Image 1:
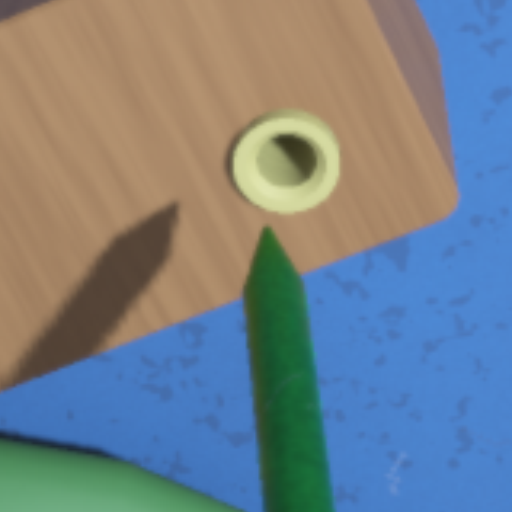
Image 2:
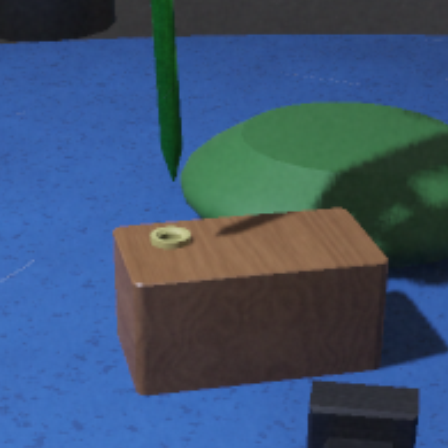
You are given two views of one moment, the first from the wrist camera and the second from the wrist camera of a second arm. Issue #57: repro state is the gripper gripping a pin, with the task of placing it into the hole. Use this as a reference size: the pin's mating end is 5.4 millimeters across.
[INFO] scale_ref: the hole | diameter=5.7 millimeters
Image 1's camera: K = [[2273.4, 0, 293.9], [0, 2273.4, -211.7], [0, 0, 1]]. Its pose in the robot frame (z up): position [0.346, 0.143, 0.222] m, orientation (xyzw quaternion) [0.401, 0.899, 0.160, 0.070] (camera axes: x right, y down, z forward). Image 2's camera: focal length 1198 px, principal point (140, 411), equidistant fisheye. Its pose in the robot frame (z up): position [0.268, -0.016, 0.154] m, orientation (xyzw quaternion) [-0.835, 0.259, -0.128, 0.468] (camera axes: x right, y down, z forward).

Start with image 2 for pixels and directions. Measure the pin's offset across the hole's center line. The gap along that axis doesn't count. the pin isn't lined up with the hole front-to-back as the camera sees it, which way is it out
forward, toward the camera
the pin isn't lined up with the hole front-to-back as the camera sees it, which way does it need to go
back, away from the camera
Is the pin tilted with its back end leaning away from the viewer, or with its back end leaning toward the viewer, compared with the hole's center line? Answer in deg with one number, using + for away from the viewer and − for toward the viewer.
10
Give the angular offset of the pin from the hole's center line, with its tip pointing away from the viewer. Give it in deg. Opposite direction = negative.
-10
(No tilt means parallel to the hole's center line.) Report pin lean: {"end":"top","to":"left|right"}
{"end":"top","to":"left"}
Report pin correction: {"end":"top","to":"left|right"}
{"end":"top","to":"right"}
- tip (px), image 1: (266, 228)
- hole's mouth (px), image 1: (286, 166)
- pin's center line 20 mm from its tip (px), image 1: (285, 393)
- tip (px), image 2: (173, 180)
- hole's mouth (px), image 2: (170, 234)
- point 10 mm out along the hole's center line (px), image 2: (169, 197)
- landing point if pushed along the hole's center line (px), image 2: (174, 239)
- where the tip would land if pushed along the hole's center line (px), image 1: (268, 140)
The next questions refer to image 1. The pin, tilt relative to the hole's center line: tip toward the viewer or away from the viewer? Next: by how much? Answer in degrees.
toward, 9 degrees
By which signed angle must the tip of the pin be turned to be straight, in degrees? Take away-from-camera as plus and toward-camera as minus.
+9°
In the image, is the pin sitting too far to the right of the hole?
No
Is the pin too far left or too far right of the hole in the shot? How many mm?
Left, 2 mm
